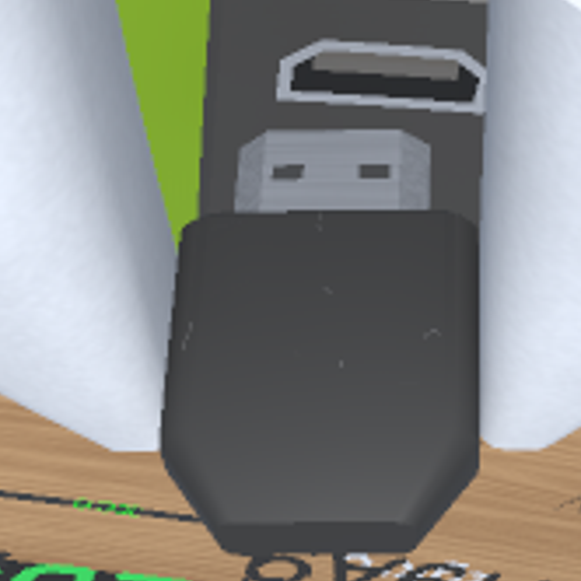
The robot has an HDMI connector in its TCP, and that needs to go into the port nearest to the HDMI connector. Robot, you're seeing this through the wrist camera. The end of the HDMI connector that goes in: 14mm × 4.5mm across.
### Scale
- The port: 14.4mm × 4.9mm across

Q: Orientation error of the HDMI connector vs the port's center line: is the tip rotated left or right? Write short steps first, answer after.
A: Tip at (335, 147)
30 mm back along its center line: (318, 499)
If it were straight, that would be at (339, 495)
The difference has a component of 21.6 px left
At about 15.48 px/mm, that's 21.6 / 15.48 = 1.4 mm
Its tail end leans asin(1.4 / 30) = 3° that way, so its tip points right
So: Right
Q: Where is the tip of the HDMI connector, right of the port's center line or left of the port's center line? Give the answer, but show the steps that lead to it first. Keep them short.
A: Tip at (335, 147), port at (386, 75)
Gap along the axis ≈ 7.4 mm
Pushed straight in, it lands at (334, 77)
Its miss has a component of 51.8 px left
Scale that way ≈ 13.07 px/mm
Offset = 51.8 / 13.07 = 4.0 mm
So: Left
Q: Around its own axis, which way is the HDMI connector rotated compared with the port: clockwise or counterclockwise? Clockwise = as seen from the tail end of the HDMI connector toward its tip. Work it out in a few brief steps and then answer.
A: Across its tip, its midline runs from (241, 149) to (429, 147)
Matched to the port, that would run from (240, 140) to (428, 156)
So it's rolled about 9° counterclockwise
So: Counterclockwise
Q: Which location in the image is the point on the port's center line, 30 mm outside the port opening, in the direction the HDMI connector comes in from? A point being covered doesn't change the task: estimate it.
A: (397, 395)
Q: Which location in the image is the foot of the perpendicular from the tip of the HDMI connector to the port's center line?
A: (388, 145)
